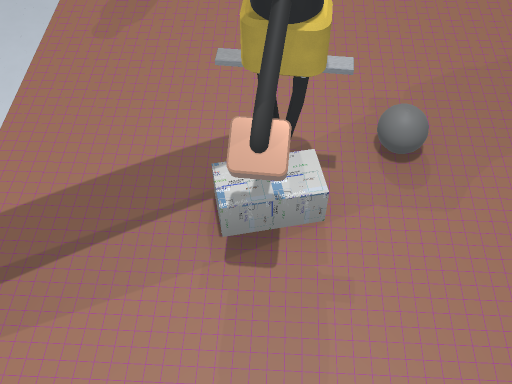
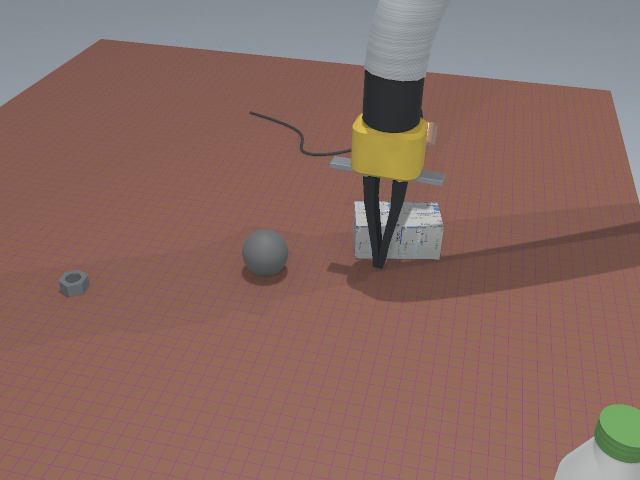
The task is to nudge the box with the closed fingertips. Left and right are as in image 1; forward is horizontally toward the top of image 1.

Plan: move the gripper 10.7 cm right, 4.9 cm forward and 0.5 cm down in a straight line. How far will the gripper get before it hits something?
About 10.3 cm
